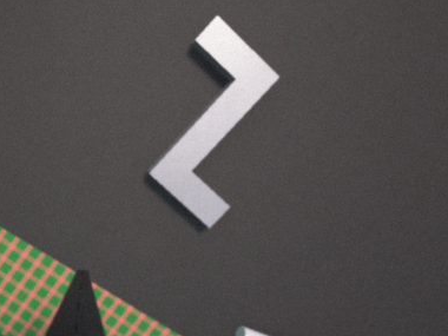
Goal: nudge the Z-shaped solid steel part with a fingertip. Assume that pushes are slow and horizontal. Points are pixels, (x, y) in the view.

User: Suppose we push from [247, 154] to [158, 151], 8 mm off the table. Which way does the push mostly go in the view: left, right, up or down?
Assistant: left

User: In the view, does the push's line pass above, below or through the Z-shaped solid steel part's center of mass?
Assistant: Below it

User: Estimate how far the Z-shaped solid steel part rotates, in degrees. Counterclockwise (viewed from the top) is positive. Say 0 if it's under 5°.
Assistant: -20
